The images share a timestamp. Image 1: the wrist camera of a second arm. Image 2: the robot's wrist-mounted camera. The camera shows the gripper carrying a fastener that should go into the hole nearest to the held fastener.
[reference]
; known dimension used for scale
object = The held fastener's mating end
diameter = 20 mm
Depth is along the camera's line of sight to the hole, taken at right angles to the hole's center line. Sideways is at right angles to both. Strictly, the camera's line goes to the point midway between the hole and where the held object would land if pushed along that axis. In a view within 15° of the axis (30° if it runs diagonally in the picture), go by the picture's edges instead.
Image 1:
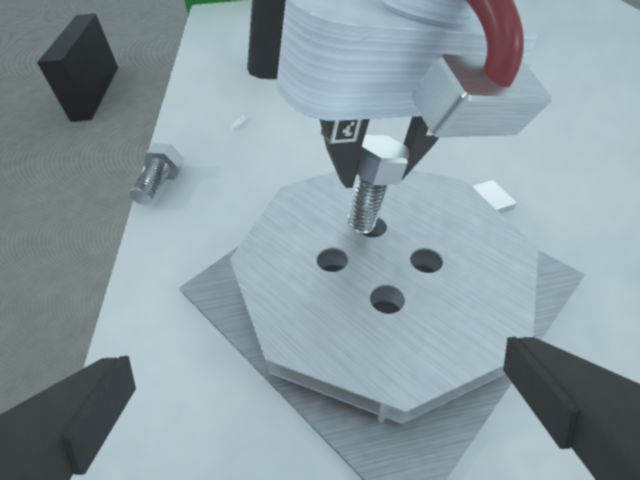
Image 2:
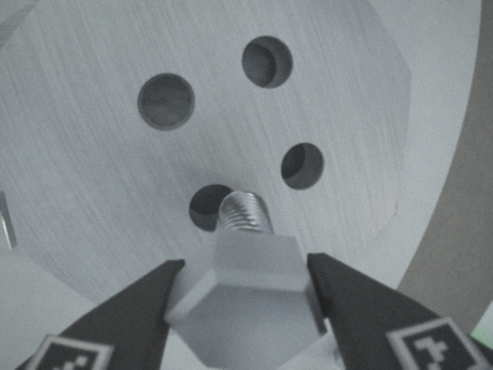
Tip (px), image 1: (359, 224)
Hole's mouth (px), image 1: (372, 226)
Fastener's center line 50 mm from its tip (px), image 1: (379, 163)
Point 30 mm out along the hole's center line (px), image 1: (374, 195)
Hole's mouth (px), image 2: (214, 209)
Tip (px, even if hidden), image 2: (243, 212)
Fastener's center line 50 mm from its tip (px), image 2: (247, 298)
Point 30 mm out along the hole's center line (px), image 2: (231, 245)
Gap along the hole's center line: 7 mm
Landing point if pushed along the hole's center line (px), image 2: (239, 205)
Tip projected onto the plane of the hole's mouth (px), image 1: (359, 231)
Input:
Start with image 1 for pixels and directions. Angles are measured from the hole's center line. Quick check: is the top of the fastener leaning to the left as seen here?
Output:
No.
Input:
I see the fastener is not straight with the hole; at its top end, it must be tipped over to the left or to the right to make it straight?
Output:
It must be tipped to the left.
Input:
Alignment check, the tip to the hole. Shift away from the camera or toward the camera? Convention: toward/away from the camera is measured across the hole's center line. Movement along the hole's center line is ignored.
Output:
Away
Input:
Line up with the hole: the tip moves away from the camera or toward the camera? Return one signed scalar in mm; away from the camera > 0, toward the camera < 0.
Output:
6
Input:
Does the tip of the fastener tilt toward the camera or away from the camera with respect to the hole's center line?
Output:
Toward
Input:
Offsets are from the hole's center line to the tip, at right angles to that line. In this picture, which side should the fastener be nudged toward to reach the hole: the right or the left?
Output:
It should be nudged toward the right.
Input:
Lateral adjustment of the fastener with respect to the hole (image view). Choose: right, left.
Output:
Right
